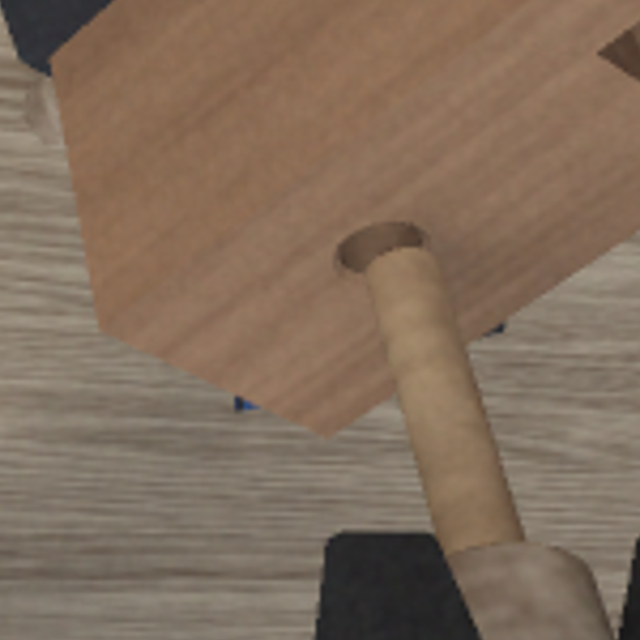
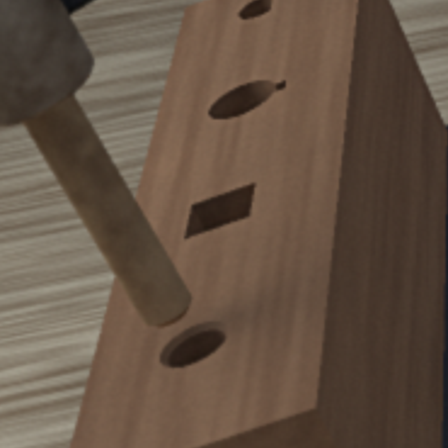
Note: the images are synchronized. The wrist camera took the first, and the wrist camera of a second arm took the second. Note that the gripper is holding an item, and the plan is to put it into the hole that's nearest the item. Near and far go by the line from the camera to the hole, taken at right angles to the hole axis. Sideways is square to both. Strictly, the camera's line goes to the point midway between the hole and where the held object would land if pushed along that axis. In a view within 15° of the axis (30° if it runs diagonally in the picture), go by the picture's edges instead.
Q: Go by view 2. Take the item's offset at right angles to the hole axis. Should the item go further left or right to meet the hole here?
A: right

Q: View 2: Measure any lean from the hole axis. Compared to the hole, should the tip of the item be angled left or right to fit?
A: Left.

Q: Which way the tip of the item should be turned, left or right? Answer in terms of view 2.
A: It should be turned to the left.

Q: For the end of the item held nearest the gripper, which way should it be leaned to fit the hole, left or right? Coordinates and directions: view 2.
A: right

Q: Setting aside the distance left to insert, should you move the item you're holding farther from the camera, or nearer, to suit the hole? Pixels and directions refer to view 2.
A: Nearer

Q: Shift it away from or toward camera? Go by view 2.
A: Toward

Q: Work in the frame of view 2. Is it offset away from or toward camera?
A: Away
